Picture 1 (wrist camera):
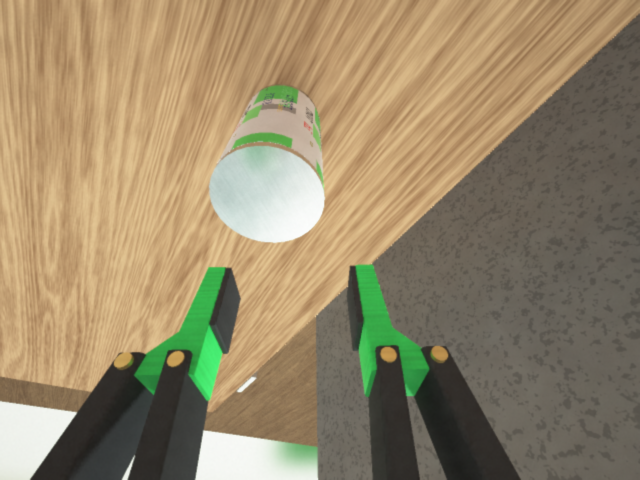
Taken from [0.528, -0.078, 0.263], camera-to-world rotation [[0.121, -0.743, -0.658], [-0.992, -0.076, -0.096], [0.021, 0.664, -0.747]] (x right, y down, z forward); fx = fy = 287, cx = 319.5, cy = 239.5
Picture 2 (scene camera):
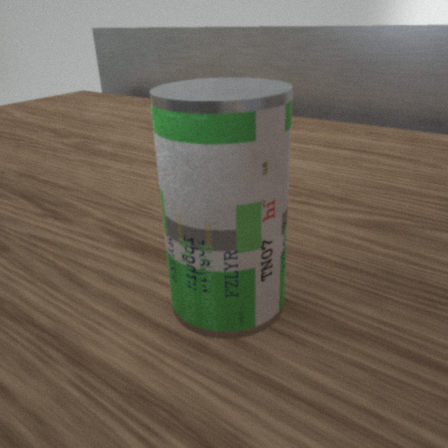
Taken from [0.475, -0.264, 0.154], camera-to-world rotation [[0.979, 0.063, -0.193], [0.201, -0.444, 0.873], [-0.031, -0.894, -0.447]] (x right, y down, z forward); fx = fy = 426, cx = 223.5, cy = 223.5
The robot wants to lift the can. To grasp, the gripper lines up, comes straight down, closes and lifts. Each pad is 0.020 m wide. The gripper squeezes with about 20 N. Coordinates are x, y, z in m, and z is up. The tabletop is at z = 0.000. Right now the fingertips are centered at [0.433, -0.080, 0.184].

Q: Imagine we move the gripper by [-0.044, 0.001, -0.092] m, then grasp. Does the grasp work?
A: No
